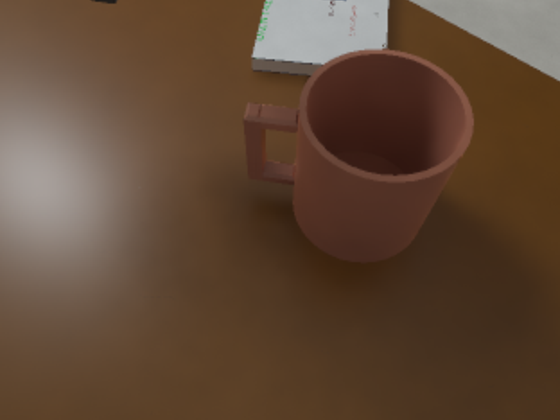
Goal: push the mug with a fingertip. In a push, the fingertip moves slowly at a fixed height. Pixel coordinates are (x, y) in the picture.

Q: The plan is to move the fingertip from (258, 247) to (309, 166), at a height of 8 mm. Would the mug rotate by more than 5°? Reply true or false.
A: true
